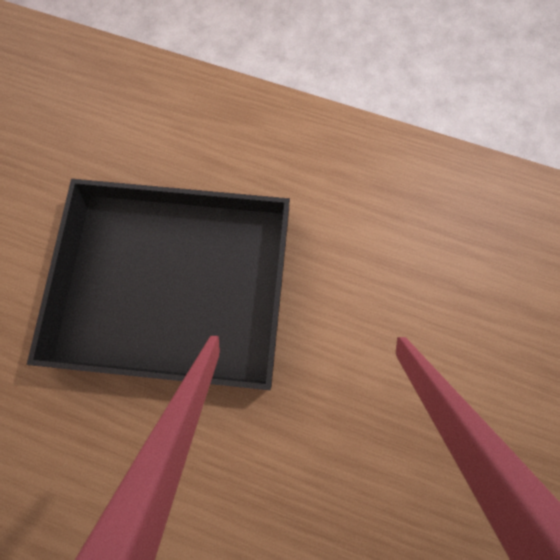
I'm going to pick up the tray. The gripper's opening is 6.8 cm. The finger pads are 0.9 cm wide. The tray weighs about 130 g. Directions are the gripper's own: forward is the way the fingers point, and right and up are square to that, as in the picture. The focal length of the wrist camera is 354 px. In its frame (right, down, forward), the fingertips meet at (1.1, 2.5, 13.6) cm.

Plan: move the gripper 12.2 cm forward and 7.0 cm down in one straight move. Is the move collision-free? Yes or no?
Yes

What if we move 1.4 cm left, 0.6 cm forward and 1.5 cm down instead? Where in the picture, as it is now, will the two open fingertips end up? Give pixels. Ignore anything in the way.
(190, 369) and (354, 370)

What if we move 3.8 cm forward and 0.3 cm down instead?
(232, 311) and (371, 312)

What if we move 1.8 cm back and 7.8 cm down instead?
(221, 538) and (389, 540)

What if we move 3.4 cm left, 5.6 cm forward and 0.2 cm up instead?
(172, 289) and (299, 289)
